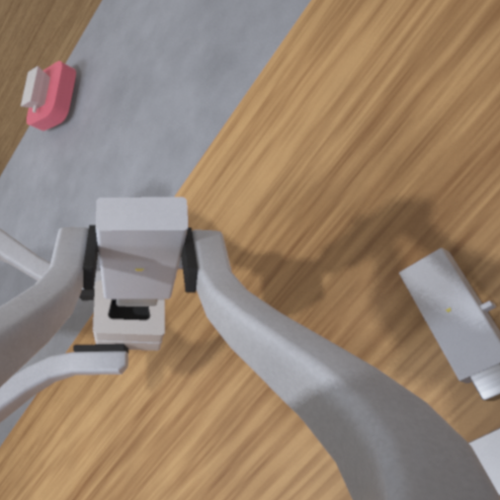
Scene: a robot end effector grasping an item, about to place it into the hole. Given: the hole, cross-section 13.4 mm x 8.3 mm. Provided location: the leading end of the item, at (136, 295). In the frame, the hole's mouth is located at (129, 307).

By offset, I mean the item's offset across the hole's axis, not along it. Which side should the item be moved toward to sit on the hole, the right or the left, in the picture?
left
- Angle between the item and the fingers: 53.3°
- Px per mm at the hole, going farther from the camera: 3.1
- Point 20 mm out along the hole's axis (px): (129, 287)
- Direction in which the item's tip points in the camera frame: [0.04, 0.39, 0.92]
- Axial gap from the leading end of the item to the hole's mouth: 12.0 mm
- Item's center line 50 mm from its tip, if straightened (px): (140, 226)
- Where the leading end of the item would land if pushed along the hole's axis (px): (136, 307)
